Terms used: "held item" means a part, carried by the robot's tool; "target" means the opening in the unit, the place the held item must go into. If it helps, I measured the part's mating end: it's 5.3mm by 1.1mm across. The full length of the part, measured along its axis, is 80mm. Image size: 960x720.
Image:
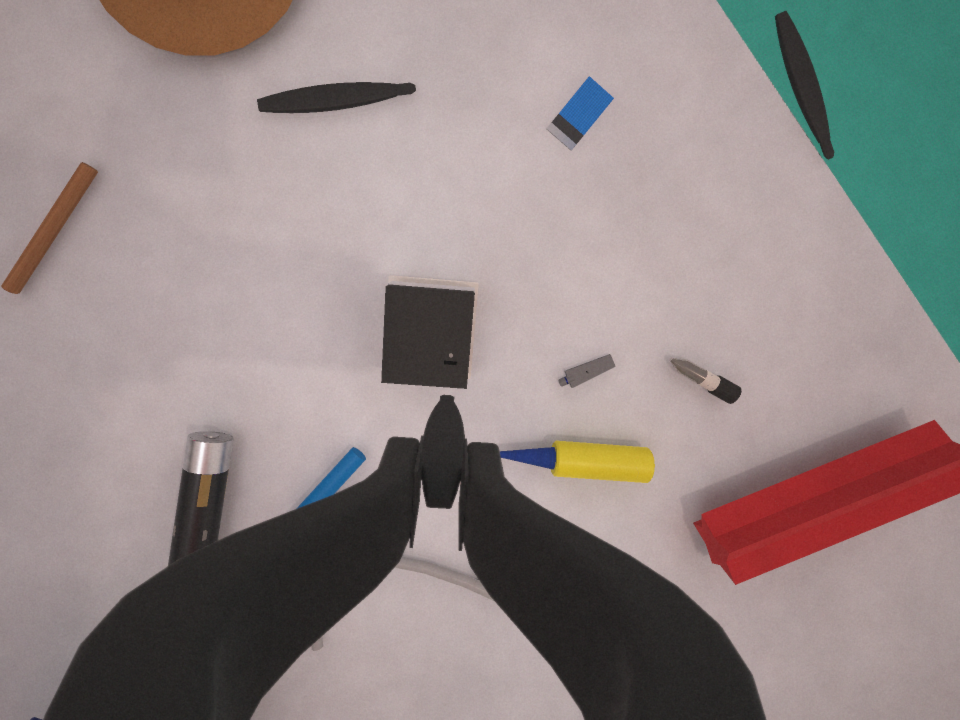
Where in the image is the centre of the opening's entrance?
(450, 362)
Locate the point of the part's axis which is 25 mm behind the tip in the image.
(445, 418)
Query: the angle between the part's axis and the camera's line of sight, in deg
17
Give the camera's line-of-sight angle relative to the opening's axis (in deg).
14
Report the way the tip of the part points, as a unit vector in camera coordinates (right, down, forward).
[-0.03, -0.21, 0.98]
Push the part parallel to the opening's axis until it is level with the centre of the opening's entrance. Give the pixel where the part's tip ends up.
(449, 365)
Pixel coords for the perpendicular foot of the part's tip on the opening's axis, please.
(448, 392)
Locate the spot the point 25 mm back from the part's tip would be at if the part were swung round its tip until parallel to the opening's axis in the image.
(445, 418)
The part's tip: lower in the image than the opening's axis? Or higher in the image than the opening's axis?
Lower
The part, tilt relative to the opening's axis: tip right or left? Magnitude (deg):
0°
